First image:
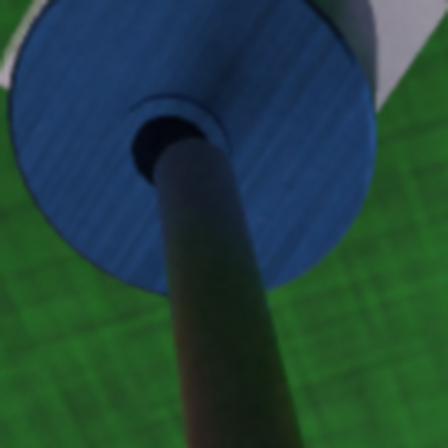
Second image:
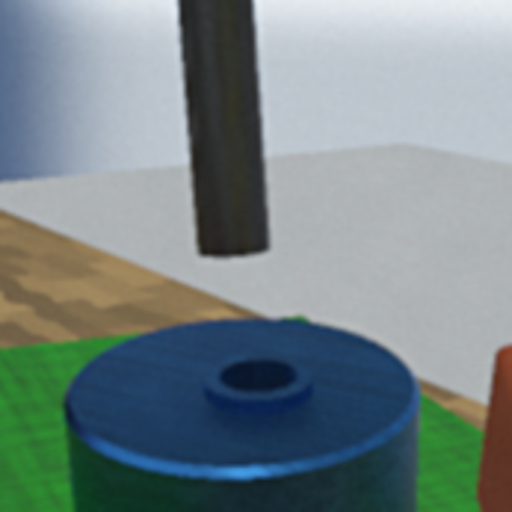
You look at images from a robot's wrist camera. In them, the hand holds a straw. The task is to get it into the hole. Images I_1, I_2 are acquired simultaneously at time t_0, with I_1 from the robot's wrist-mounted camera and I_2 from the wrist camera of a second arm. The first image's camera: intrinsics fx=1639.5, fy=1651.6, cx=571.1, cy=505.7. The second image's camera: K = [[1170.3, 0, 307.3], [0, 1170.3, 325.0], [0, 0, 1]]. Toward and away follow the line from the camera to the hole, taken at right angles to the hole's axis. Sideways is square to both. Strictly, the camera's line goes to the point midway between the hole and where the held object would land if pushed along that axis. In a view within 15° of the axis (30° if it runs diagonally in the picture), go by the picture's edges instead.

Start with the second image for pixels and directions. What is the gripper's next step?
Tilt the straw's tail end 2° right and 9° closer to the camera, pivoting on its leading end. Shift the straw 2.9 mm right and 4.8 mm closer to the camera. Then slide it straight in.

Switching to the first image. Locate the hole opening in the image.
x=172, y=153

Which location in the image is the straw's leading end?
x=195, y=177

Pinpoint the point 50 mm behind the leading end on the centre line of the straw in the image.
x=222, y=322

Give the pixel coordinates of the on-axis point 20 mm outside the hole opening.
x=155, y=202

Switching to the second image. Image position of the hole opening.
x=258, y=375

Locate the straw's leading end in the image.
x=234, y=251

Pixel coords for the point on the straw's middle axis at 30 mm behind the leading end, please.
x=218, y=30

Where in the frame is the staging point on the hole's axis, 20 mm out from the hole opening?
x=254, y=241

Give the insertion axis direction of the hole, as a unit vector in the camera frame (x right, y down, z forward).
[0.01, 0.92, 0.39]

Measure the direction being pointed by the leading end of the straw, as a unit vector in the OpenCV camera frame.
[0.06, 0.97, 0.24]

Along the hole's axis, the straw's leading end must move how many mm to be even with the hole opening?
17.1 mm

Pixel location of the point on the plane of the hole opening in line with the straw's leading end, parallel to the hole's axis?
x=237, y=362

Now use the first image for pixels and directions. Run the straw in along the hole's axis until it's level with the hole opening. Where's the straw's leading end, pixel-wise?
x=207, y=137
